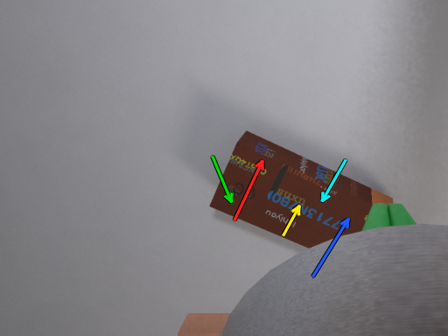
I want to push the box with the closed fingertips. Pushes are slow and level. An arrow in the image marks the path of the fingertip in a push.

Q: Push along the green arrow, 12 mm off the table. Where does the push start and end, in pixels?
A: From [212, 156] to [231, 201]

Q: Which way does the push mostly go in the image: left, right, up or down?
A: down

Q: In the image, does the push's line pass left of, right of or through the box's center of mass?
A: Left of it

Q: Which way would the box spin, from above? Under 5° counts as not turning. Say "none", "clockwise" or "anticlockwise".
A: anticlockwise
